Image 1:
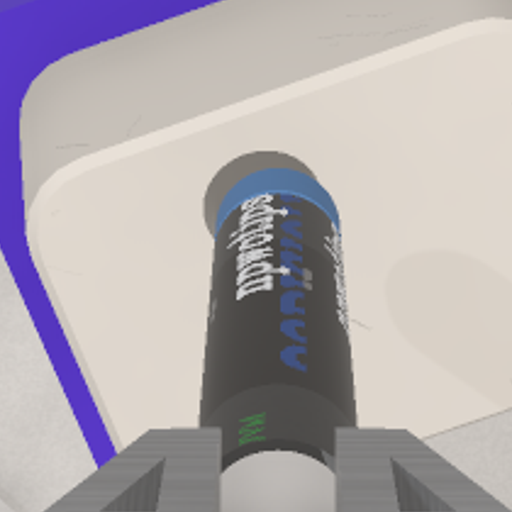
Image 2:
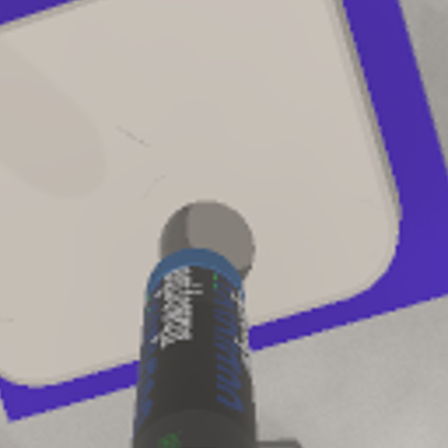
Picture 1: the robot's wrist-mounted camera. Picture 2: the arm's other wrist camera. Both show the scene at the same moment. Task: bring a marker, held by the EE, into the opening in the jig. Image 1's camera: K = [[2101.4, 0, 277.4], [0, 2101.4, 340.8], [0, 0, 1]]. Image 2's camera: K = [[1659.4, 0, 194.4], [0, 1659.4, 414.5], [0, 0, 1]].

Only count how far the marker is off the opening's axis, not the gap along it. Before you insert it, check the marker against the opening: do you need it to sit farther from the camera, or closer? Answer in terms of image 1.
Farther
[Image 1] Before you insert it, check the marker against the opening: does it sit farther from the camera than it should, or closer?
Closer
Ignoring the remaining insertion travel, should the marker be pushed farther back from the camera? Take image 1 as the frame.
Yes.
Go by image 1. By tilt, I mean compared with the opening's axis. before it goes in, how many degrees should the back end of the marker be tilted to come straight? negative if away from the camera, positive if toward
-10°
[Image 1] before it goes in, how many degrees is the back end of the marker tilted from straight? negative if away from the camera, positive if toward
+10°
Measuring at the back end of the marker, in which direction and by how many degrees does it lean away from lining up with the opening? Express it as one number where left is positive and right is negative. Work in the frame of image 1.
+5°
